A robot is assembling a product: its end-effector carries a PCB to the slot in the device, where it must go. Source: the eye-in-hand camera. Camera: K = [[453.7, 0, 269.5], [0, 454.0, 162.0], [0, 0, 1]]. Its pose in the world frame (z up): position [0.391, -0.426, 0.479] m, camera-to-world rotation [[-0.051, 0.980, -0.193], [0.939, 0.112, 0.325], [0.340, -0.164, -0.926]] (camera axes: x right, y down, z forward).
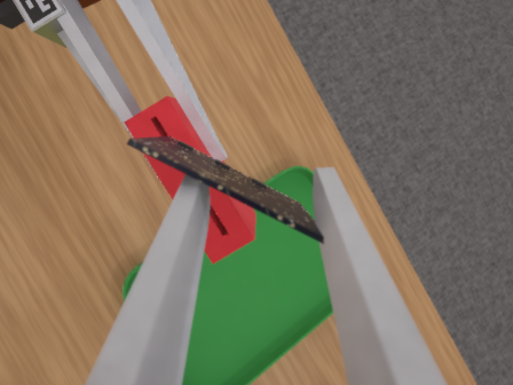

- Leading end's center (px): (235, 171)
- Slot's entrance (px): (189, 177)
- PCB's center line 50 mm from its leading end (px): (231, 188)
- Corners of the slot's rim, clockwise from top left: (150, 119), (155, 116), (228, 233), (223, 236)
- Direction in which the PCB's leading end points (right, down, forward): [-0.06, -0.07, 1.00]
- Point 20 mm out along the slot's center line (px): (181, 184)
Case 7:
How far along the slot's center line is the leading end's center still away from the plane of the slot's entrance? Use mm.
Hard to tell from nearly end-on: roughly 9 to 28 mm. A look from the side would settle it.
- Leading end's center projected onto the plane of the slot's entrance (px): (236, 168)
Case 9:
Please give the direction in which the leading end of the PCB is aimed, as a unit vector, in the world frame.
[-0.26, 0.26, -0.93]
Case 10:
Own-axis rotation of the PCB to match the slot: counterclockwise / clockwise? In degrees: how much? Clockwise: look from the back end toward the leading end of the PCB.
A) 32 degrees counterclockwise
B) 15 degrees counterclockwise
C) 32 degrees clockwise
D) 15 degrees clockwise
C
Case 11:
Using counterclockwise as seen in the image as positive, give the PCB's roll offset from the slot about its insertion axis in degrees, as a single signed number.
32
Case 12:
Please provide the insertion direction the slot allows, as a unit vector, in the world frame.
[-0.28, 0.29, -0.91]
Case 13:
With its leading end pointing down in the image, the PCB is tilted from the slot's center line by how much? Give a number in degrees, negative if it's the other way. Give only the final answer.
+1
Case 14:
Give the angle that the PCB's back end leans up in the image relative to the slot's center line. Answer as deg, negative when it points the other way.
+1
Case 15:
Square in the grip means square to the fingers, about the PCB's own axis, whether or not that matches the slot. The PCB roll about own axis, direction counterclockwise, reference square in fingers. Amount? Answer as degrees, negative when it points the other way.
-28
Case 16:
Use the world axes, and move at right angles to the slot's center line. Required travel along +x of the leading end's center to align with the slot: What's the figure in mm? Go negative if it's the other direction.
+5
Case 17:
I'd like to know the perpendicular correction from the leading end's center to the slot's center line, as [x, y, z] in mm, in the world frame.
[4.6, -17.2, -6.9]
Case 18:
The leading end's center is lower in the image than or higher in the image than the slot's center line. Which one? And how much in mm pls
Higher, 4 mm
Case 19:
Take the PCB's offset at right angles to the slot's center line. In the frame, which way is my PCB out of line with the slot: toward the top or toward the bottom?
top
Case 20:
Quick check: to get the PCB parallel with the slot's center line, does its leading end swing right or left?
Right
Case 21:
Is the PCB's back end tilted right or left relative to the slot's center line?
Right
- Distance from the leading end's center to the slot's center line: 19 mm
